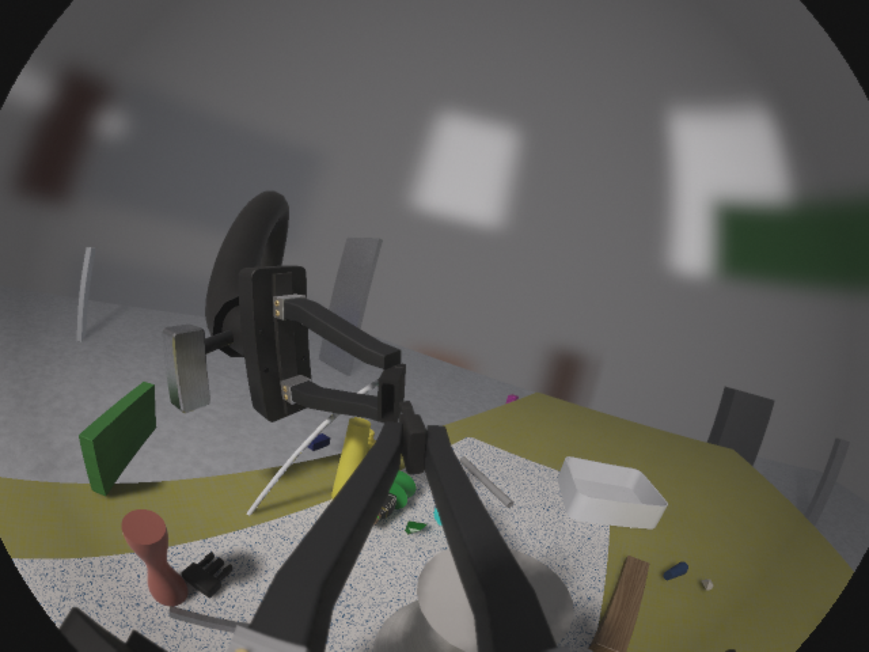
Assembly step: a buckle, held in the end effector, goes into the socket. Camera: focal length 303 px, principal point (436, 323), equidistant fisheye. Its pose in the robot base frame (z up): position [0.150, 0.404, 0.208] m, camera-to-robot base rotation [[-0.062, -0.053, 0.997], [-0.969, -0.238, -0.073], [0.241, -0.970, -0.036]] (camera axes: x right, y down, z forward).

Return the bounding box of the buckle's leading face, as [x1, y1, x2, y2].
[398, 400, 410, 432]
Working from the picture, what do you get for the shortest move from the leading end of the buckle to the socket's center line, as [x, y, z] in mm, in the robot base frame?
[0.4, 11.0, 1.8]
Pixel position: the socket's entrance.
(387, 402)
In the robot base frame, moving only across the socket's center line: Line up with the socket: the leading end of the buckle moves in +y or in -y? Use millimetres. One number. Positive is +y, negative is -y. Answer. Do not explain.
11
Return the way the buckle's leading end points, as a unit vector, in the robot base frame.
[0.96, 0.25, 0.13]
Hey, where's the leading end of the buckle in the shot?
(404, 416)
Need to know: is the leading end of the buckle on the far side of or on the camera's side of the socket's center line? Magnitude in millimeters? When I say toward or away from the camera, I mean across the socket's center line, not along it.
far side, 1 mm
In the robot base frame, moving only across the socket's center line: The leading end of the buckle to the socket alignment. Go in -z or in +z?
+z
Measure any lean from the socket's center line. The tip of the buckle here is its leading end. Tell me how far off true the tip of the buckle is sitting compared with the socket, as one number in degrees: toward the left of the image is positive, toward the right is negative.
17.6°
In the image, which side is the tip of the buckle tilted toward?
Left
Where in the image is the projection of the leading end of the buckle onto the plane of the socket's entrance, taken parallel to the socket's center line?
(406, 410)
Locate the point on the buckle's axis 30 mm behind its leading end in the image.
(415, 449)
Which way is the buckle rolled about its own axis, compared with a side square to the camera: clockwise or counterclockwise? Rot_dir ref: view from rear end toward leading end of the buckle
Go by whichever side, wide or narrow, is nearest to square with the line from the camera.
clockwise
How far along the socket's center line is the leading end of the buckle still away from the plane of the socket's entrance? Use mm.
7 mm
